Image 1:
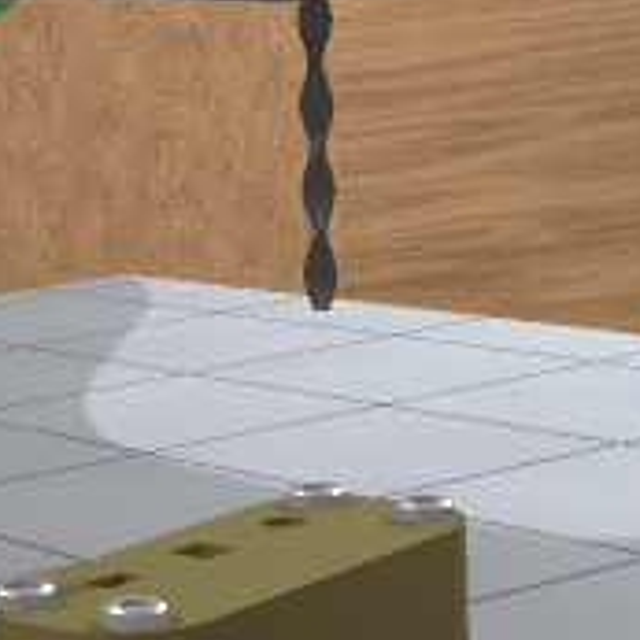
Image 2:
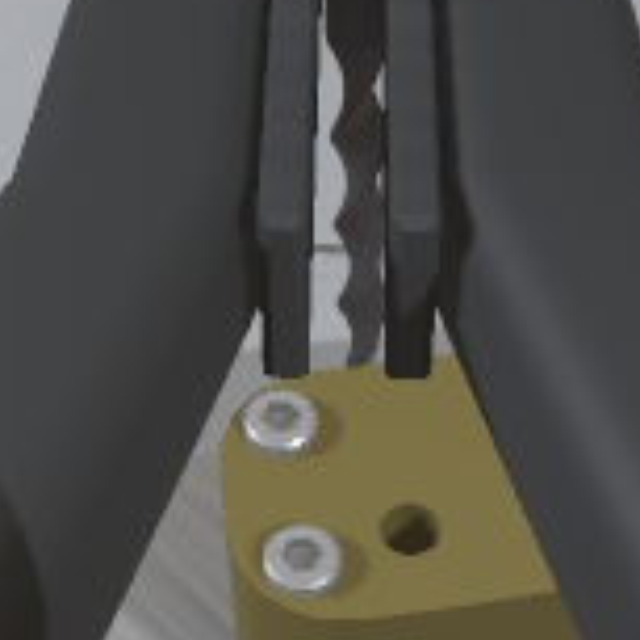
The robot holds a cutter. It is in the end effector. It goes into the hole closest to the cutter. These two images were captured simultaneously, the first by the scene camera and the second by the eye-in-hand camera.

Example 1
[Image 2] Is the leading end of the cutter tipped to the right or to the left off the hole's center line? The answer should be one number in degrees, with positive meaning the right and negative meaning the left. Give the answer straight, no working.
1
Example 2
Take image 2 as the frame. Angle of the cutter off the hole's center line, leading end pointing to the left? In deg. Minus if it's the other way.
-1
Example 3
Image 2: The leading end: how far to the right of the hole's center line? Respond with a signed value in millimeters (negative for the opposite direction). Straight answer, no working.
-4
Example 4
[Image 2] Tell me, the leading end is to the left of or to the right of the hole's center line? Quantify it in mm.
left, 4 mm
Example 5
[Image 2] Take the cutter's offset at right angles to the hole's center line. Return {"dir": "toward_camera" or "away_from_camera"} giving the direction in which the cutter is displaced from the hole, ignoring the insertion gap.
{"dir": "away_from_camera"}
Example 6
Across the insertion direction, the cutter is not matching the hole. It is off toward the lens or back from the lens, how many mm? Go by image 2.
Back from the lens, 2 mm.
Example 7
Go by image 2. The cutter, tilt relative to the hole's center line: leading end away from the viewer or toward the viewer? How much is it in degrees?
away, 1 degree
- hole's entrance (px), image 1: (284, 522)
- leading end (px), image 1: (321, 309)
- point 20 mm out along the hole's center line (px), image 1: (277, 333)
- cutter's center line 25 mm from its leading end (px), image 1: (315, 66)
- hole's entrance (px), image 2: (410, 529)
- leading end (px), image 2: (362, 351)
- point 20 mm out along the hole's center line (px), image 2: (420, 395)
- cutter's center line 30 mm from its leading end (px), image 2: (355, 61)
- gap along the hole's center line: 22 mm
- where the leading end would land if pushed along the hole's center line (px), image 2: (358, 503)
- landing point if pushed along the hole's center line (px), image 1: (328, 518)
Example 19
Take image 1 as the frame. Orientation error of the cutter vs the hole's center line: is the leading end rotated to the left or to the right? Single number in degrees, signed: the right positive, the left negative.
-1
